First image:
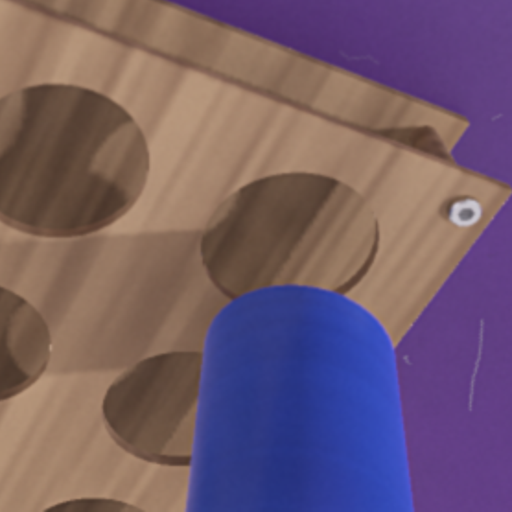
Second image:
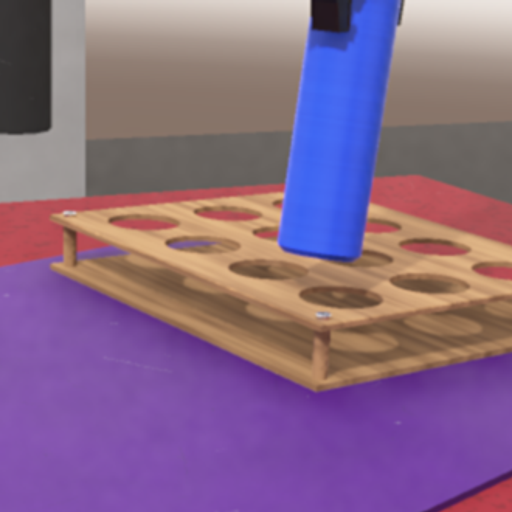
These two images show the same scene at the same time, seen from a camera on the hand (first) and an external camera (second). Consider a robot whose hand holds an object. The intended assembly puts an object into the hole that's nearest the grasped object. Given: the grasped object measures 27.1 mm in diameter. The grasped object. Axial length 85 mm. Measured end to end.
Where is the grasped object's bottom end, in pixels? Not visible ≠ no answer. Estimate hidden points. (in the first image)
x=297, y=347
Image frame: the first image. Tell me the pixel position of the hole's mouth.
x=289, y=245
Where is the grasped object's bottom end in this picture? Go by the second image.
x=318, y=256
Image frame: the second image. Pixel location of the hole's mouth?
x=341, y=297
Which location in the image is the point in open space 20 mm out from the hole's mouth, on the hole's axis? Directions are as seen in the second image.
x=345, y=235
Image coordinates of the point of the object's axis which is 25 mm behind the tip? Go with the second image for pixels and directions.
x=330, y=177
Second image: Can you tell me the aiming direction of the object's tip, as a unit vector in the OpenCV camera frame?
[-0.15, 0.97, 0.21]
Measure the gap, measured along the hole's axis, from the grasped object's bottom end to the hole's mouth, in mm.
11.8
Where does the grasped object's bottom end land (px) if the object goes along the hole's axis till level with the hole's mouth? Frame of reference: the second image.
x=316, y=292
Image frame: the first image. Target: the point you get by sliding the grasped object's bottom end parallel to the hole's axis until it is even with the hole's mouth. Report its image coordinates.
x=283, y=291
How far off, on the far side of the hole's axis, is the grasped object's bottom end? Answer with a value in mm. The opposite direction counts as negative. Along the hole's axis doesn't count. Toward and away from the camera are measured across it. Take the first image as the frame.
8.8
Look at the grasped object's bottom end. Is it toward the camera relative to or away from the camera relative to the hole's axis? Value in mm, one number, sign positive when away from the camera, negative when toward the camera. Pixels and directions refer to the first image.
8.8
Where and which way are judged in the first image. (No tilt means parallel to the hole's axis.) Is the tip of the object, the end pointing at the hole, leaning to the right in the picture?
Yes
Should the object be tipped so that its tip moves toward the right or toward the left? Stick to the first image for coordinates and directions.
Its tip should move toward the left.
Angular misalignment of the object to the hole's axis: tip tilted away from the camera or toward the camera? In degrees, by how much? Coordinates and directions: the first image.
3 degrees away
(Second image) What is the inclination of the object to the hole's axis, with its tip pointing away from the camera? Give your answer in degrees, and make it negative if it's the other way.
-9
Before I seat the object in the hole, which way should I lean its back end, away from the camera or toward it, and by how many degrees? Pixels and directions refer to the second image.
Toward the camera, by 9 degrees.
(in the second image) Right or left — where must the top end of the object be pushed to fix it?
It must be pushed to the left.
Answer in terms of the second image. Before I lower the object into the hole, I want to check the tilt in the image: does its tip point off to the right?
No
